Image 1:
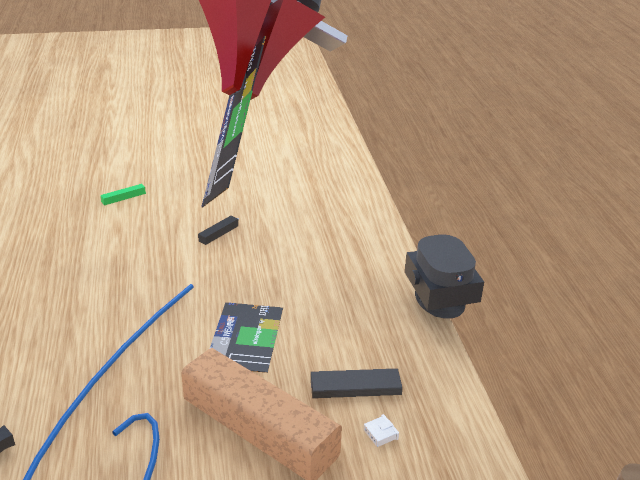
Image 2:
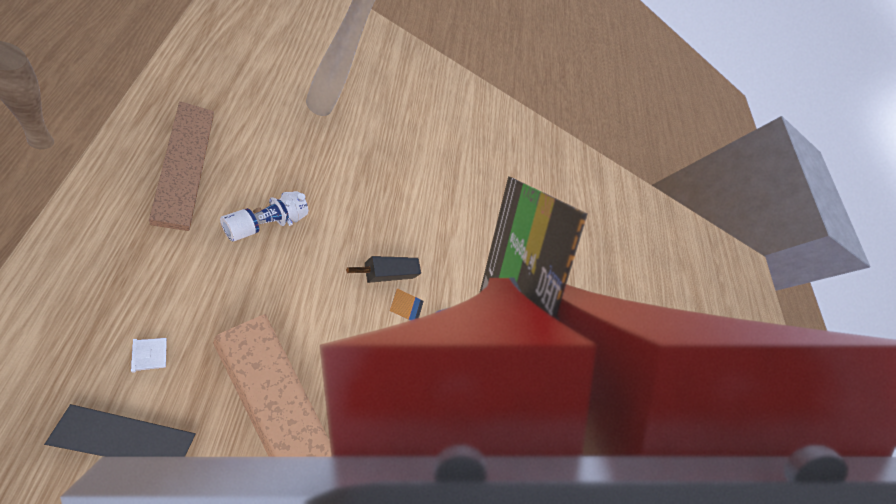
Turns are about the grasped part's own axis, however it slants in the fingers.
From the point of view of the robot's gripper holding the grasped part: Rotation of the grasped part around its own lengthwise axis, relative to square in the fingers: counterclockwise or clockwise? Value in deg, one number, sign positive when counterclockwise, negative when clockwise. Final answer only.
-12
